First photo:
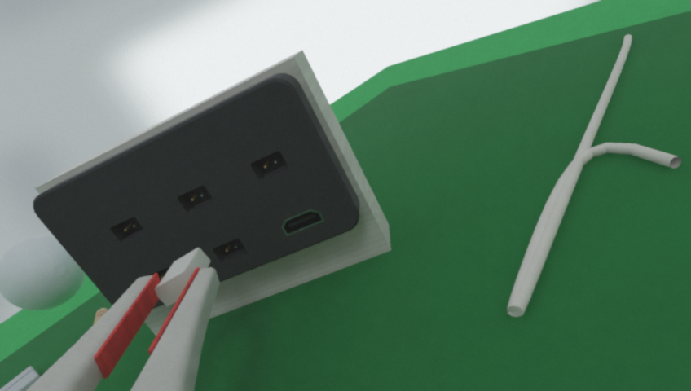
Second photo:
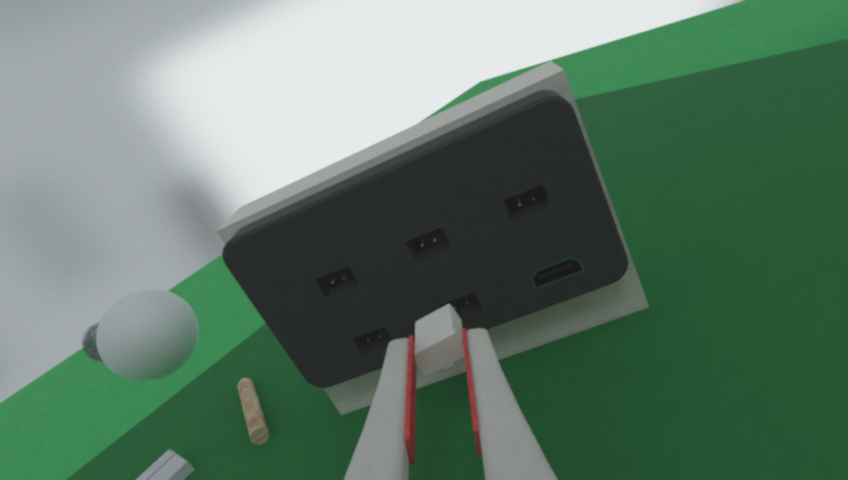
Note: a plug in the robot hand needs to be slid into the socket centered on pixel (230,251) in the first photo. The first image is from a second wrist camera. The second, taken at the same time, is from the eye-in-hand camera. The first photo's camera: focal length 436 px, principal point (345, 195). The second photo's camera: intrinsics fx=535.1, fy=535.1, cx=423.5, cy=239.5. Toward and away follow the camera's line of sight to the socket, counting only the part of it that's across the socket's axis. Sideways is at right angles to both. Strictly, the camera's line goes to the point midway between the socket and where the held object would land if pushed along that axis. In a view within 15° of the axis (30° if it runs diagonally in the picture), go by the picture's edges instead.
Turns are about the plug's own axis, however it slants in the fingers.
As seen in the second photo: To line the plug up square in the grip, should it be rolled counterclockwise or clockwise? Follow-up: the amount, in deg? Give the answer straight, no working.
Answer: Clockwise, 23°
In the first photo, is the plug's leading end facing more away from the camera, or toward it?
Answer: Away
